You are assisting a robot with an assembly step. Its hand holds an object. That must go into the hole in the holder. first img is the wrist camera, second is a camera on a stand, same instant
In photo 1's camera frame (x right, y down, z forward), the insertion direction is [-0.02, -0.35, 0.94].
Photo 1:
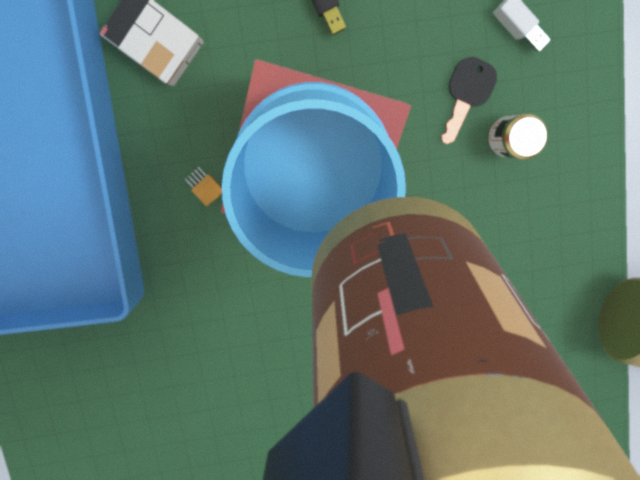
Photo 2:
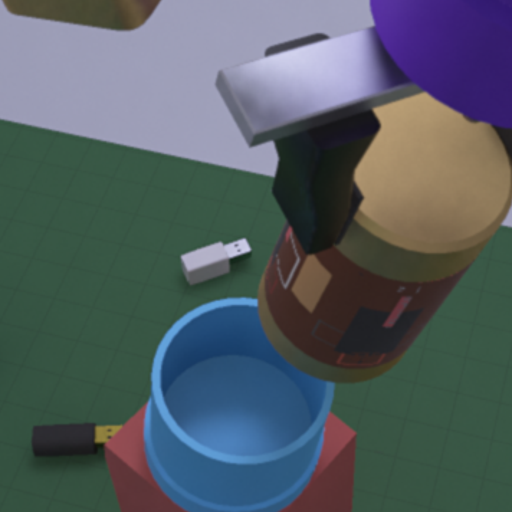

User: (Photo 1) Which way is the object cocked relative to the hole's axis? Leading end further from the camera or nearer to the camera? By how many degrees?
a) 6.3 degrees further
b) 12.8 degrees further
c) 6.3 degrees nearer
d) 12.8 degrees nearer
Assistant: c
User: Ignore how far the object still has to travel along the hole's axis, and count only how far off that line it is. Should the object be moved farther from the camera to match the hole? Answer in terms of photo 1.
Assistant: No
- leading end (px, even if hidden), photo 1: (397, 274)
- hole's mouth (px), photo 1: (314, 194)
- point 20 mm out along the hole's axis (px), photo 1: (314, 212)
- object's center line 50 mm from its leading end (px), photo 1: (433, 392)
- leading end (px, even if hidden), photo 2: (335, 310)
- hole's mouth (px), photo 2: (243, 378)
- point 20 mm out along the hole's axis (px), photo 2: (249, 351)
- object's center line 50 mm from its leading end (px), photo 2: (378, 237)
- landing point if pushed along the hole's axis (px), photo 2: (326, 341)
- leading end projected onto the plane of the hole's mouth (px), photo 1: (387, 247)
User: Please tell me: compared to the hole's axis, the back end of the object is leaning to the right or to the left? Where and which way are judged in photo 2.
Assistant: right
